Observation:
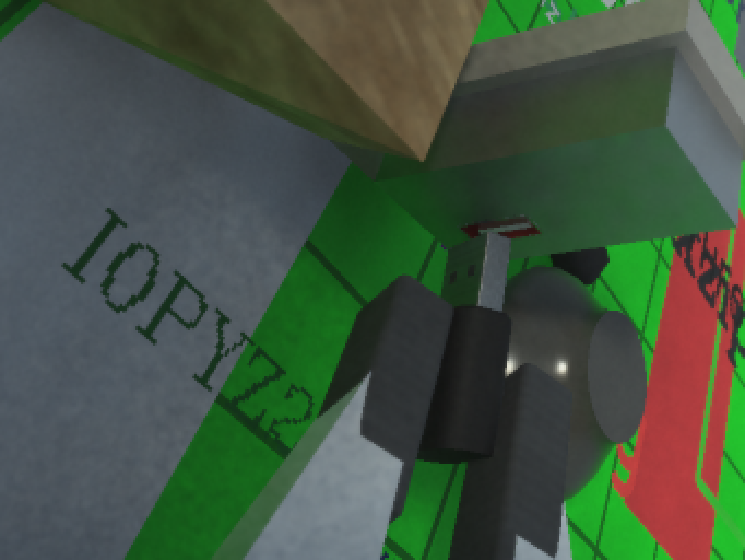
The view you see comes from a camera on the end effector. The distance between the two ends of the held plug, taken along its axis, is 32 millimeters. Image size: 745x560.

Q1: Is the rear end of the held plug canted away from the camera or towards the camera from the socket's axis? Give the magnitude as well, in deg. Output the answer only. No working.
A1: 9° away

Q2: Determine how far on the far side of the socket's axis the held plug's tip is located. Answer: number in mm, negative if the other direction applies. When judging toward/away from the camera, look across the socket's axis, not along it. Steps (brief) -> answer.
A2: Tip at [479, 243], socket at [500, 230]
Gap along the axis ≈ 2.3 mm
Pushed straight in, it lands at [483, 230]
Its miss has a component of 4.8 px away from the camera
Scale that way ≈ 3.11 px/mm
Offset = 4.8 / 3.11 = 1.5 mm
=> 1.5

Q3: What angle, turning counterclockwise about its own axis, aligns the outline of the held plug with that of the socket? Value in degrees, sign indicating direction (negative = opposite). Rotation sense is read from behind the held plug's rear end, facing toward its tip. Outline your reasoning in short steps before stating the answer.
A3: Across its tip, its midline runs from [467, 239] to [491, 246]
Matched to the socket, that would run from [471, 238] to [487, 247]
So it's rolled about 22° counterclockwise
=> -22

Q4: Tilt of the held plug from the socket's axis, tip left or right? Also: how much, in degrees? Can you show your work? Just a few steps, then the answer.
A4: Tip at [479, 243]
30 mm back along its center line: [448, 444]
If it were straight, that would be at [427, 432]
The difference has a component of 24.1 px right
At about 7.13 px/mm, that's 24.1 / 7.13 = 3.4 mm
Its rear end leans asin(3.4 / 30) = 7° that way, so its tip points left
=> 7° left
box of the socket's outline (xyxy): [459, 216, 542, 243]
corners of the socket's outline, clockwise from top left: [459, 226], [525, 216], [542, 233], [476, 243]
